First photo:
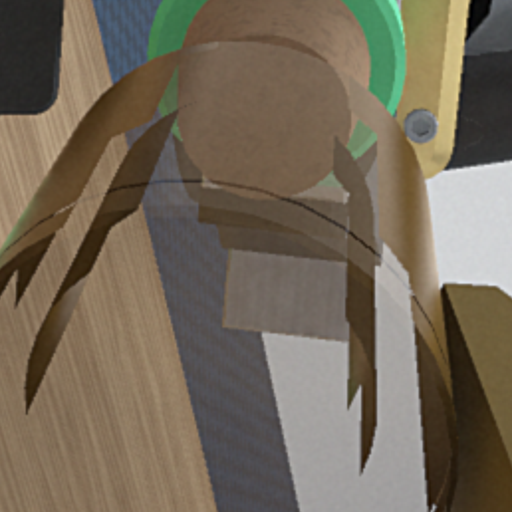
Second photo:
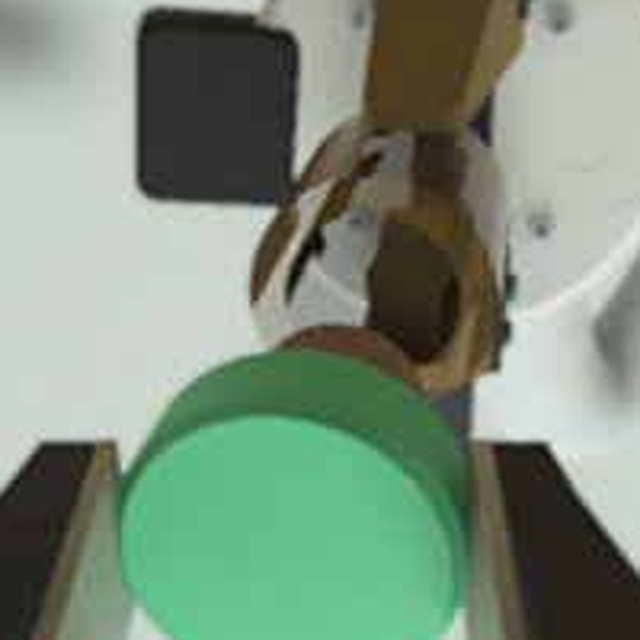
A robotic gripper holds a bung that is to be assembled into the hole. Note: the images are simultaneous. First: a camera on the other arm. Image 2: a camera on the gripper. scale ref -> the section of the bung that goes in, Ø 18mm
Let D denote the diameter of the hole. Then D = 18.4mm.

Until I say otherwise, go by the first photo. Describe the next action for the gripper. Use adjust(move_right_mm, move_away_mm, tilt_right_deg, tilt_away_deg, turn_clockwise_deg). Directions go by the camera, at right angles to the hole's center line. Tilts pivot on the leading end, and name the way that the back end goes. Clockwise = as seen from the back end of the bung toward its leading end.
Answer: adjust(0.0, -0.2, 0, 0, 0)
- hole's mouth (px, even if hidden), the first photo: (240,223)
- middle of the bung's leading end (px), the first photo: (263,118)
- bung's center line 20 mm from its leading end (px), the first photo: (277,53)
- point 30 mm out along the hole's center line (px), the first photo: (269,90)
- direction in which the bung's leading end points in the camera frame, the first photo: [-0.08, 0.28, -0.96]
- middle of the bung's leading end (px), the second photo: (339,402)
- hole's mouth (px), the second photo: (372,301)
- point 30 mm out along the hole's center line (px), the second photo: (323,443)
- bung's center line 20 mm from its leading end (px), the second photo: (297,527)
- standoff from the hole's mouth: 22.7 mm
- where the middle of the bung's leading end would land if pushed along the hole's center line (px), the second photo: (373,301)
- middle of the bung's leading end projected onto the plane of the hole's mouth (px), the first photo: (240,225)
